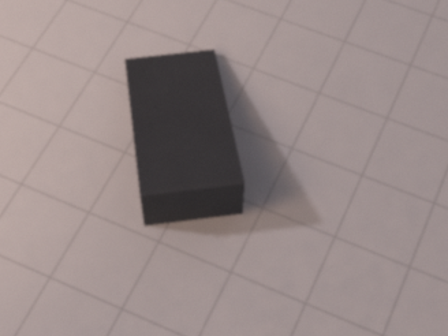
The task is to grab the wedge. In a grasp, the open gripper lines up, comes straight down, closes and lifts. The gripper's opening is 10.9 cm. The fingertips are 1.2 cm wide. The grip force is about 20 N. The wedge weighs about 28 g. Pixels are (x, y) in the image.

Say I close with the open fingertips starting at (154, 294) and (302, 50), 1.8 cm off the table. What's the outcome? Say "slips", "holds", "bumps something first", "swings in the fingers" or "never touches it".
slips
